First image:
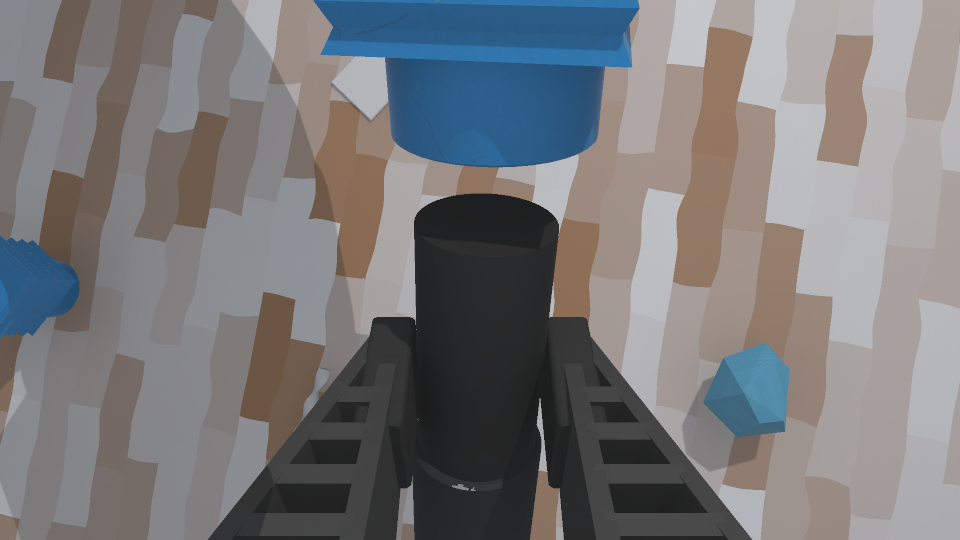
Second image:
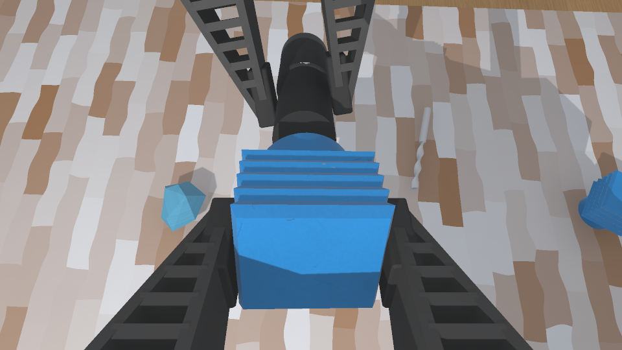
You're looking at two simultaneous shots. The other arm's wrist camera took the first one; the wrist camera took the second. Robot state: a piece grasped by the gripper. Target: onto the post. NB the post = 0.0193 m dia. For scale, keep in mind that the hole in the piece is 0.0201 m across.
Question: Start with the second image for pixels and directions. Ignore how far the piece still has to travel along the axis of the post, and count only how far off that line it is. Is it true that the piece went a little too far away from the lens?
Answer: Yes

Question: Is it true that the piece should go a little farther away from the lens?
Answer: No

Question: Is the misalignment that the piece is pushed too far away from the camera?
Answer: Yes

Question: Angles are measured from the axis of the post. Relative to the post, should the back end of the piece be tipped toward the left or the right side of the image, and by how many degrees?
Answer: Toward the left side, 2 degrees

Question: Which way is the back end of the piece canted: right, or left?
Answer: It's canted right.

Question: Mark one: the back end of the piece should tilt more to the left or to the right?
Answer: left
